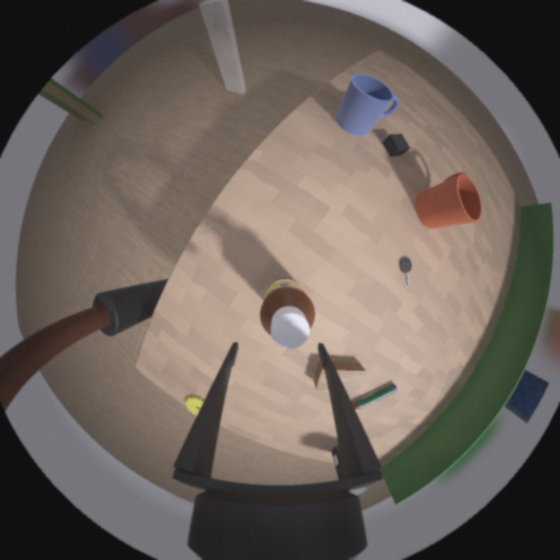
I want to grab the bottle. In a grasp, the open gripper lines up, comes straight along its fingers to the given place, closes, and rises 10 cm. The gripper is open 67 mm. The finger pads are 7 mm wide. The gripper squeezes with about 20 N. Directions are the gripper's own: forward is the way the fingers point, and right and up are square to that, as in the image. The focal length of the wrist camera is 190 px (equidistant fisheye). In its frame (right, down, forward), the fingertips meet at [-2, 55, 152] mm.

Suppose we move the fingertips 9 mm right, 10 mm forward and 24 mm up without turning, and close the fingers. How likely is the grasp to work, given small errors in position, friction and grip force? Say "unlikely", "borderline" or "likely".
likely

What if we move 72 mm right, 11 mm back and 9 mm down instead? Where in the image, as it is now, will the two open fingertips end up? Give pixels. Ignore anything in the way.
[324, 361] and [391, 353]

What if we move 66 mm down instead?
[246, 390] and [309, 390]

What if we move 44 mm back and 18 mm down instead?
[232, 399] and [323, 399]

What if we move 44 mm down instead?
[243, 377] and [311, 378]

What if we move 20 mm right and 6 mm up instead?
[261, 340] and [341, 338]

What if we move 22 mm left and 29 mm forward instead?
[222, 324] and [290, 326]

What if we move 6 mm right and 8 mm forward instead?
[246, 338] and [322, 339]

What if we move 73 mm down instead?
[246, 393] and [308, 394]
